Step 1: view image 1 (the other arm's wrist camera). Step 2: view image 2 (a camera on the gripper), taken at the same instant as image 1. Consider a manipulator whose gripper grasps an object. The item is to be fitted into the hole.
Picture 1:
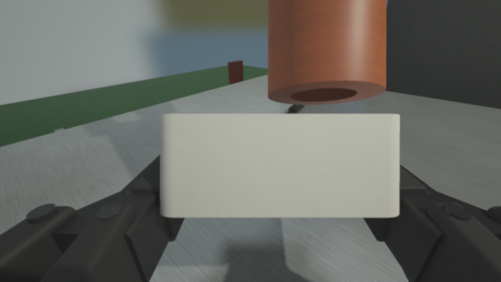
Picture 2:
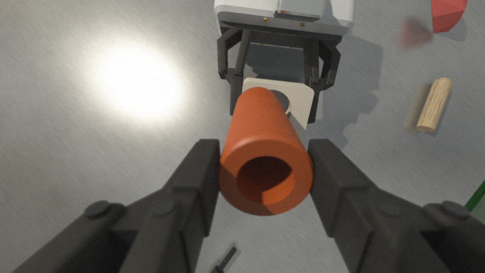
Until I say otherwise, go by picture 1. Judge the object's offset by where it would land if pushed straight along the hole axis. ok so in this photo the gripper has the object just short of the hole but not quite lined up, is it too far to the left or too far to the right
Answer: too far to the right
